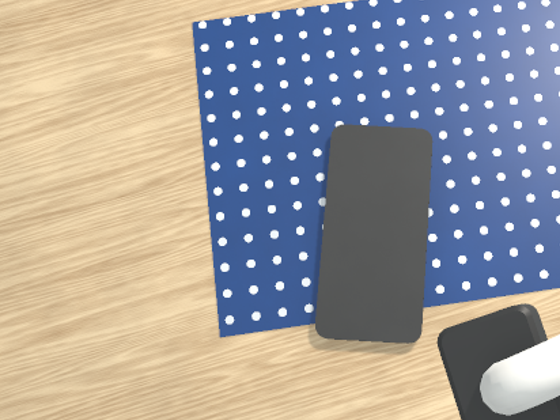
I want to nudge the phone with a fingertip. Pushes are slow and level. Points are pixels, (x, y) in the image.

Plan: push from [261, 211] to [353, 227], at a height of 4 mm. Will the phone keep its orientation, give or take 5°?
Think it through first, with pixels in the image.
In the image, it goes mostly right.
The center of mass is at [375, 231].
The push's line passes through the center of mass.
Pushing right, through the center of mass, slides it with almost no turn.
Answer: Yes
